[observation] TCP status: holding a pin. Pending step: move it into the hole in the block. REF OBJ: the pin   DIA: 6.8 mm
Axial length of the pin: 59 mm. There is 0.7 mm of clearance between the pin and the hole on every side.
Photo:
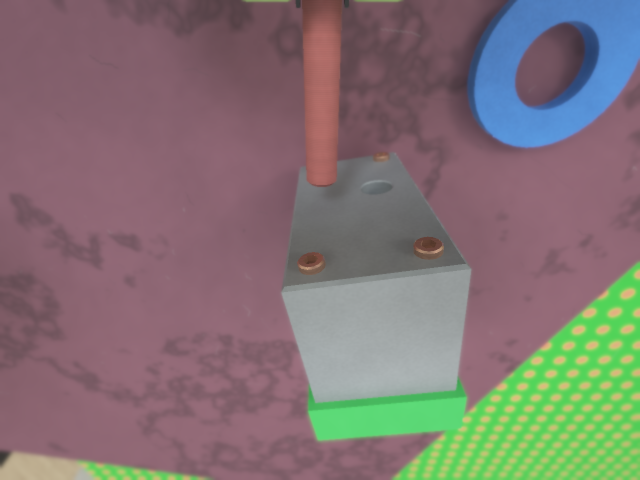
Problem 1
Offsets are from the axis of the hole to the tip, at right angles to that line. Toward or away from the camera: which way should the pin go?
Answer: Away from the camera
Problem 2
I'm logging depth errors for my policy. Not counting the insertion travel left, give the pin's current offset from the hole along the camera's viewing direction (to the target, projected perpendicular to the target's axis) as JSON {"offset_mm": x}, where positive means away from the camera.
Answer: {"offset_mm": -10.9}
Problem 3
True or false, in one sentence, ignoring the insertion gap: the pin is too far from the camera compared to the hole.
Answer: False, it is not too far from the camera.
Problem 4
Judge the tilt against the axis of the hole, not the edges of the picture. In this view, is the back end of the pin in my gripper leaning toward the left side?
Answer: No
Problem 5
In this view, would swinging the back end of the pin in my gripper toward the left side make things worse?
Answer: No
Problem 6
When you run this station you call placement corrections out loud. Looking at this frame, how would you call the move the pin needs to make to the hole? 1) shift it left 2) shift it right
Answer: 2
